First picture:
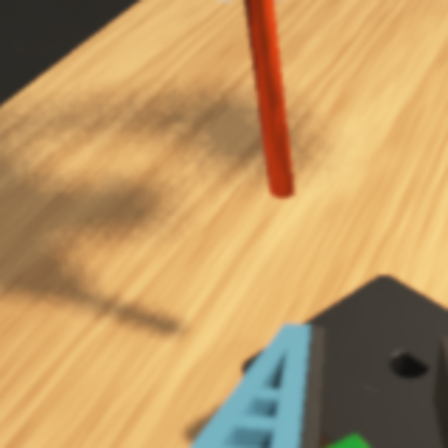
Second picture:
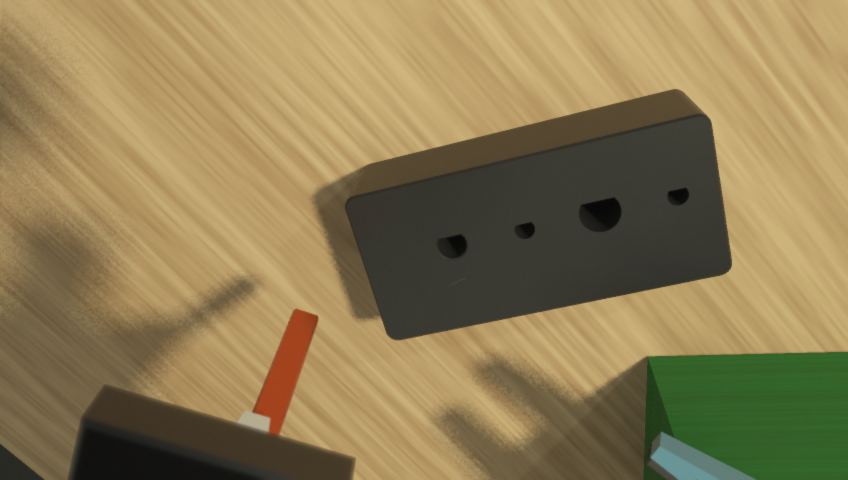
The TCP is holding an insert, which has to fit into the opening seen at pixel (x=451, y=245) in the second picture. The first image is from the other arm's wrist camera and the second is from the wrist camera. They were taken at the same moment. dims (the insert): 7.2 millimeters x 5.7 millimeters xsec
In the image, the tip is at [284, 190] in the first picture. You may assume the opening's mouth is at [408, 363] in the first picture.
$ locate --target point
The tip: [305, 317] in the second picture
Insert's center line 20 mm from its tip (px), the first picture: [275, 113]
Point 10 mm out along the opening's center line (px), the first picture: [410, 328]
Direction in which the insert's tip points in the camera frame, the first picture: [0.08, 0.79, 0.61]
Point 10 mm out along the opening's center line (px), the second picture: [450, 260]
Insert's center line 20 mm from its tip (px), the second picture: [288, 362]
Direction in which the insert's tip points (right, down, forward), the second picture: [0.07, -0.45, 0.89]
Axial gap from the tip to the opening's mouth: 27.4 mm
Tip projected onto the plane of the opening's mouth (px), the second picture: [325, 273]
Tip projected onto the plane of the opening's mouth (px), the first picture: [289, 285]
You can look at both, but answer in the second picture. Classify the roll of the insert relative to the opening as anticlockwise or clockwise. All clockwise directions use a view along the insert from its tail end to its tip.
Clockwise
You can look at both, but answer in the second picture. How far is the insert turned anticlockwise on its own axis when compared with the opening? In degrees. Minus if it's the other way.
-34.7
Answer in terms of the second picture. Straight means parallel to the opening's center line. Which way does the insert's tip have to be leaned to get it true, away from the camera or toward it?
Away
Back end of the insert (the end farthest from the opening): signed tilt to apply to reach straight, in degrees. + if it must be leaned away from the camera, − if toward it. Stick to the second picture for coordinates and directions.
-3.5°
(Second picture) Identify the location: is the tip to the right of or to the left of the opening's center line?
Left
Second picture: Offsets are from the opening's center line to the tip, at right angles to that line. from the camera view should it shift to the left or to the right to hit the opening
to the right
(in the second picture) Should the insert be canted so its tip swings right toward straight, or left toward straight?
Right
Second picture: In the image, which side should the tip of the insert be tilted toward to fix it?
Right
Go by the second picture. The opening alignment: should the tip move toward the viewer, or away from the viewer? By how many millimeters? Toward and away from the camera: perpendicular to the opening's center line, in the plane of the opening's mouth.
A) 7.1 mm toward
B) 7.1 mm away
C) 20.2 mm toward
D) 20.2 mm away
C
